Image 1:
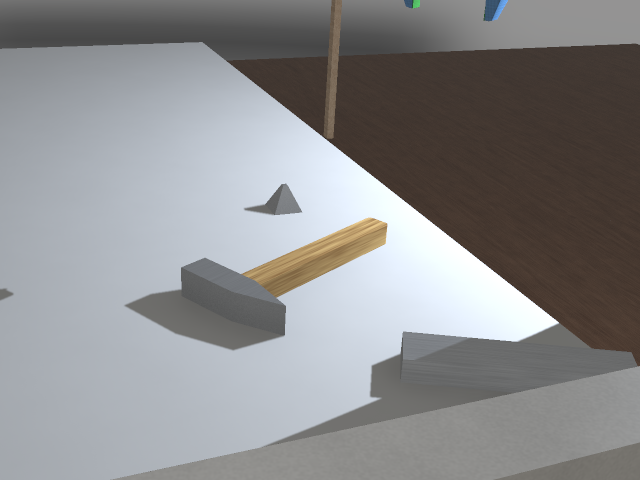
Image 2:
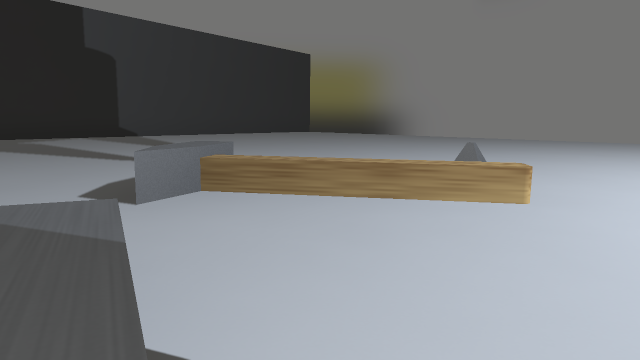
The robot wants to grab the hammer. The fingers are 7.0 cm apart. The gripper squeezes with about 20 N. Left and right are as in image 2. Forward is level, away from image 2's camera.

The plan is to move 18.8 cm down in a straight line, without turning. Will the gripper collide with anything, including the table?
No.
